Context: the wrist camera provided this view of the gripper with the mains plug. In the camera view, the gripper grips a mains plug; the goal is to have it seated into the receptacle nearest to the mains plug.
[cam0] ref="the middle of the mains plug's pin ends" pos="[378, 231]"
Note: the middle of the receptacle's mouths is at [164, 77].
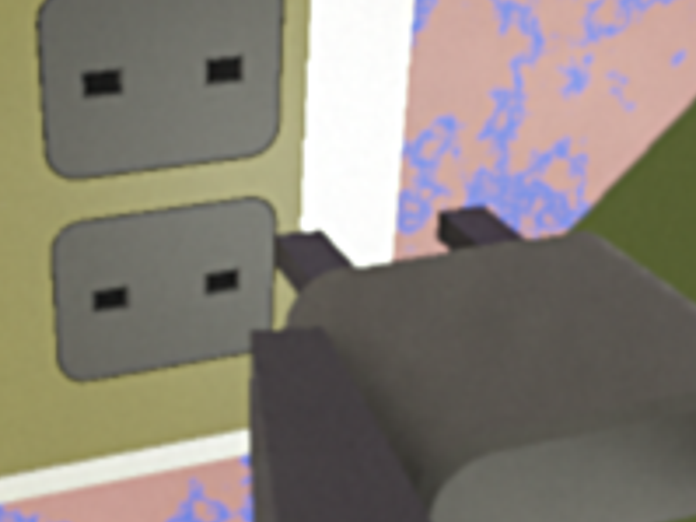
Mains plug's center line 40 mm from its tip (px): [575, 426]
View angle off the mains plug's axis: 38.6 degrees
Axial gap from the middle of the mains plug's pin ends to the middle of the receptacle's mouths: 62.3 mm
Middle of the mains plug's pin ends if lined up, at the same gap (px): [305, 240]
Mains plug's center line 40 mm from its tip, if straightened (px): [575, 426]
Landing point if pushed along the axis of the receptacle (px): [218, 72]
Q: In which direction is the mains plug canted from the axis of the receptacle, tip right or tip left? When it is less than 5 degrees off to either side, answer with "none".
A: none
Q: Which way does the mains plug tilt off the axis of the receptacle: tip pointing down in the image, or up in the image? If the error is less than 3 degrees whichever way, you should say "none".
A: none
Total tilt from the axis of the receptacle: 0.0 degrees
